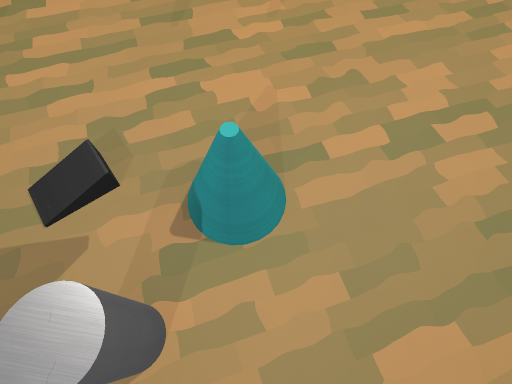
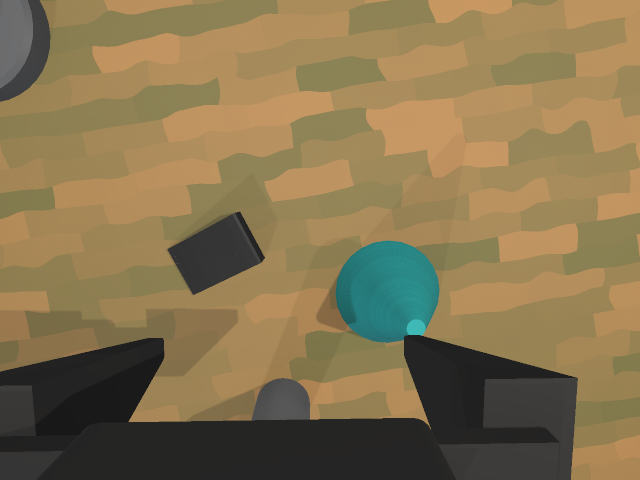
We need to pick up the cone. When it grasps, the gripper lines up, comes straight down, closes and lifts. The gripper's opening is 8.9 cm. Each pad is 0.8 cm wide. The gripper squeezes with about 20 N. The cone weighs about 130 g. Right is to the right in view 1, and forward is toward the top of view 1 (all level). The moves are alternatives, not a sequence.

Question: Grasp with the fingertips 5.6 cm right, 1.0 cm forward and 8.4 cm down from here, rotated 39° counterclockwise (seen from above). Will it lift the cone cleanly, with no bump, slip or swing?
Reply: No.

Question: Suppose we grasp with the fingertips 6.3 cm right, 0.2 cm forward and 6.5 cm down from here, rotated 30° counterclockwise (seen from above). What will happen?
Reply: It slips out of the fingers as they lift.

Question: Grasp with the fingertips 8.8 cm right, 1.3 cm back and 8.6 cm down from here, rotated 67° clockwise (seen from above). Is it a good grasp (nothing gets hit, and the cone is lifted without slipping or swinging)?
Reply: No

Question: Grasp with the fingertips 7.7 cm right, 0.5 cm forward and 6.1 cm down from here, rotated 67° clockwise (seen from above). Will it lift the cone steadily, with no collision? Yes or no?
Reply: No

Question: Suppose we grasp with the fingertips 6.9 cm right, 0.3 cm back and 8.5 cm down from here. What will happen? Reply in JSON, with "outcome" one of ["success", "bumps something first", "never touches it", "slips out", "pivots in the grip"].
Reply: {"outcome": "success"}

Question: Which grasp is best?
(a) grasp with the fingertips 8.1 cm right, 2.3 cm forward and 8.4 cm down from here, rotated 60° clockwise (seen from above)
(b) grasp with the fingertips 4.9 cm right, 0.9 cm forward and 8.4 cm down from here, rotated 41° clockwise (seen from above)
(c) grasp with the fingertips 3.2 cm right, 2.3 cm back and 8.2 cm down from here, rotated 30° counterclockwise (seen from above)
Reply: (b)

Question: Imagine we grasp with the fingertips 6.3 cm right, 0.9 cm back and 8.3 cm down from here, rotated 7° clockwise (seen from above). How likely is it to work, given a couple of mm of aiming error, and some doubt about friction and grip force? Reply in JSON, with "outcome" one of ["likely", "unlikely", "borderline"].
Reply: {"outcome": "borderline"}
